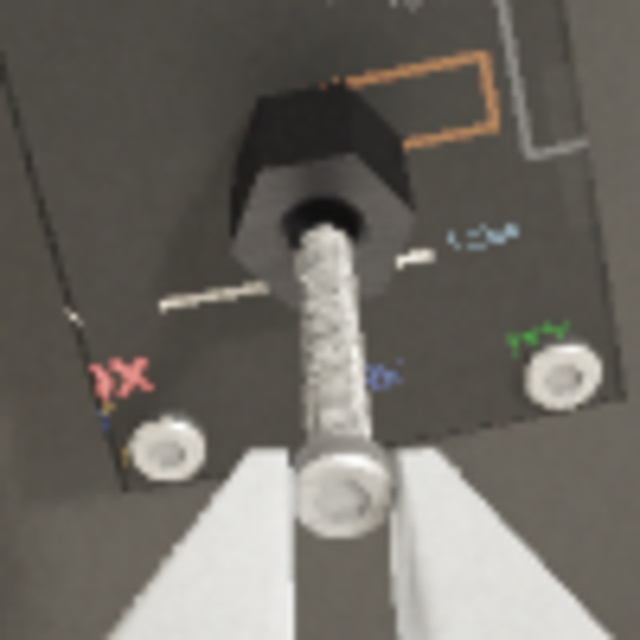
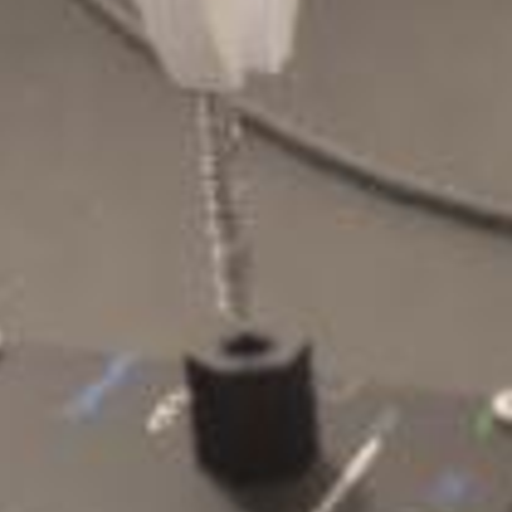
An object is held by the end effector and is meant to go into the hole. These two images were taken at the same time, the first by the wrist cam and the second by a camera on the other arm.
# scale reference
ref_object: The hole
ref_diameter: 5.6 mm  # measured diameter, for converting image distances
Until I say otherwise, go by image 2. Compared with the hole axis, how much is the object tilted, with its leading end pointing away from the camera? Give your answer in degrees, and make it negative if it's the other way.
0
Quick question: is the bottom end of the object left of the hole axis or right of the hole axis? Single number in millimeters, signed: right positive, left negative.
-0.4
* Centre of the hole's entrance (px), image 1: (322, 234)
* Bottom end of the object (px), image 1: (324, 249)
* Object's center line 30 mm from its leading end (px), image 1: (341, 488)
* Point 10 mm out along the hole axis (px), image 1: (327, 300)
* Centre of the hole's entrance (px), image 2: (246, 344)
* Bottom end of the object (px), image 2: (239, 314)
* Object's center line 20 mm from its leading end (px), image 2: (221, 143)
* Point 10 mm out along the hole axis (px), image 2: (237, 259)
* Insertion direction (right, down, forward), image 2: [0.12, 0.98, 0.18]
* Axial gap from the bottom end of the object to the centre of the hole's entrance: 3.4 mm
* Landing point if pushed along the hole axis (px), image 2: (242, 343)
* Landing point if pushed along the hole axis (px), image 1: (322, 228)
